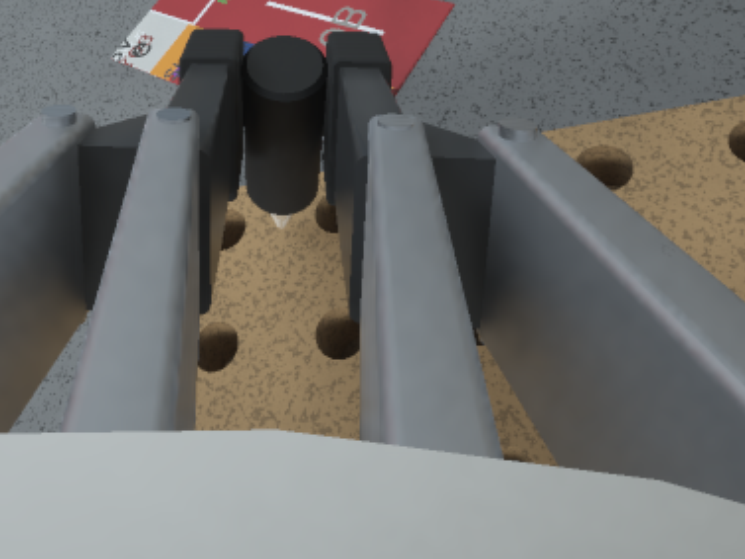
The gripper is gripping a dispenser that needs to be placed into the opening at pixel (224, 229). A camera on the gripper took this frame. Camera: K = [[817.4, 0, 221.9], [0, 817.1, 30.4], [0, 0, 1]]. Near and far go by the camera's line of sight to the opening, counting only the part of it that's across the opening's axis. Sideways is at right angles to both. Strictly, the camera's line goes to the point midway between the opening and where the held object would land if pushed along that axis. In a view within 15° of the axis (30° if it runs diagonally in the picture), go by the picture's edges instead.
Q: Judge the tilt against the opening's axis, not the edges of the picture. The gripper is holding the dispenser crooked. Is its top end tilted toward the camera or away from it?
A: toward
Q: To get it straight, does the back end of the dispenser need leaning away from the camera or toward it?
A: Away from the camera
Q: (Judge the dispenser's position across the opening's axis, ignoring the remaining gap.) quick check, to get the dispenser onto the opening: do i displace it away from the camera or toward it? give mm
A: away from the camera, 12 mm
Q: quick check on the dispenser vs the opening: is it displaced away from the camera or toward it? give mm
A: toward the camera, 12 mm
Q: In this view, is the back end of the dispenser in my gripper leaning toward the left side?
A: No
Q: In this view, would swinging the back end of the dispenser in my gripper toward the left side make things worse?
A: No
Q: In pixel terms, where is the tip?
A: (281, 224)
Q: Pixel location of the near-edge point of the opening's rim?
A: (235, 244)
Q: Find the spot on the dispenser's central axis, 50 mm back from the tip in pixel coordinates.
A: (284, 83)
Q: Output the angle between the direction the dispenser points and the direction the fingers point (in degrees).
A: 58°
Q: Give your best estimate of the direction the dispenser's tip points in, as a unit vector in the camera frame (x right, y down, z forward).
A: [0.04, 0.68, 0.73]
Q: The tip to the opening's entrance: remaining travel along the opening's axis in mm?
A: 4 mm
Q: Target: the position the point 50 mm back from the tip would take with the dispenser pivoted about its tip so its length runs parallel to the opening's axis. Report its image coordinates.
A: (183, 92)
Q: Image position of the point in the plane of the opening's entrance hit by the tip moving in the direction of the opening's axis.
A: (287, 232)
